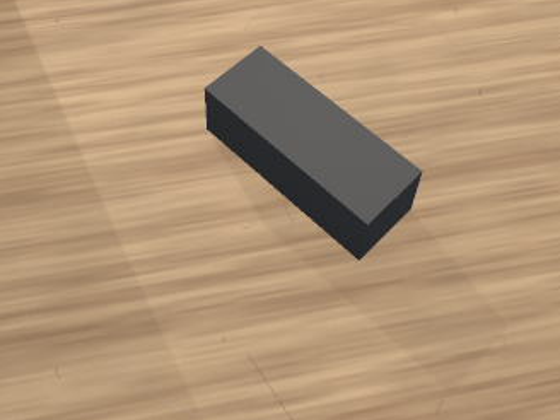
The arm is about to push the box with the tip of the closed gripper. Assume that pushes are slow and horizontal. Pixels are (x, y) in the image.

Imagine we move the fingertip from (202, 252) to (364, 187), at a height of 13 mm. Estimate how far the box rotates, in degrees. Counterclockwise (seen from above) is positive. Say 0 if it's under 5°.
30
